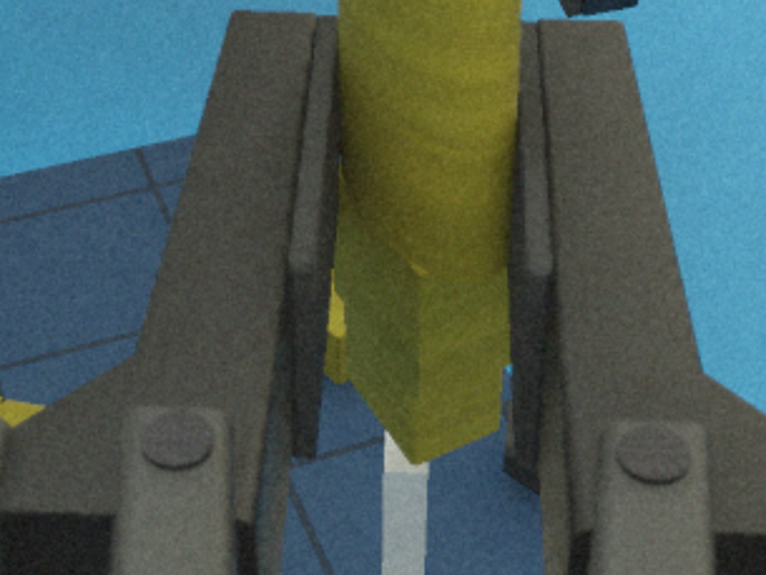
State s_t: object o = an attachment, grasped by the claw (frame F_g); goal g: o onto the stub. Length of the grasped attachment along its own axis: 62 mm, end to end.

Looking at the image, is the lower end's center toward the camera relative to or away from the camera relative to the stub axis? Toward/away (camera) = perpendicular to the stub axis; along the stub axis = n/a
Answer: toward
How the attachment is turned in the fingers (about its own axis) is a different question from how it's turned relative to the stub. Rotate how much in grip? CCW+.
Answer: -31°
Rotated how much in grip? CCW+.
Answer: +31°
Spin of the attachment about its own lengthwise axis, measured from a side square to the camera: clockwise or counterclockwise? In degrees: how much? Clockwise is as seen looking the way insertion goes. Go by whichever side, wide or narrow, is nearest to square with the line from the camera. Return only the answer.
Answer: counterclockwise, 30°
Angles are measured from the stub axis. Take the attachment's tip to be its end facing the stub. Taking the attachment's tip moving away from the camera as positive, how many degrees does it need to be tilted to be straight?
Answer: -2°
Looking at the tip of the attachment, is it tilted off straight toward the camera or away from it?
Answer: Away
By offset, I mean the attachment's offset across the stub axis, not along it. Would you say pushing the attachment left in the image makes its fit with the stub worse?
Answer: No
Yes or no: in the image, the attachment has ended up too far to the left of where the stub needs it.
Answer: No
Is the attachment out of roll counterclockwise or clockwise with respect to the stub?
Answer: counterclockwise
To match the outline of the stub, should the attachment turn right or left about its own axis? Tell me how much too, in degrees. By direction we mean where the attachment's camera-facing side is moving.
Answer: left, 31°
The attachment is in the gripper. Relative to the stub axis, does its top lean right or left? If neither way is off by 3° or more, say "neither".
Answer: neither
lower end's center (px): (421, 401)
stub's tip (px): (406, 440)
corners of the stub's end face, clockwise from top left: (386, 408), (428, 410), (427, 473), (383, 471)
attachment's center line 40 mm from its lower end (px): (424, 72)
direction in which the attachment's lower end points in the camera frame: [0.00, 0.83, 0.56]
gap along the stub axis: 0.87 cm
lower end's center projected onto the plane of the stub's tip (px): (419, 464)
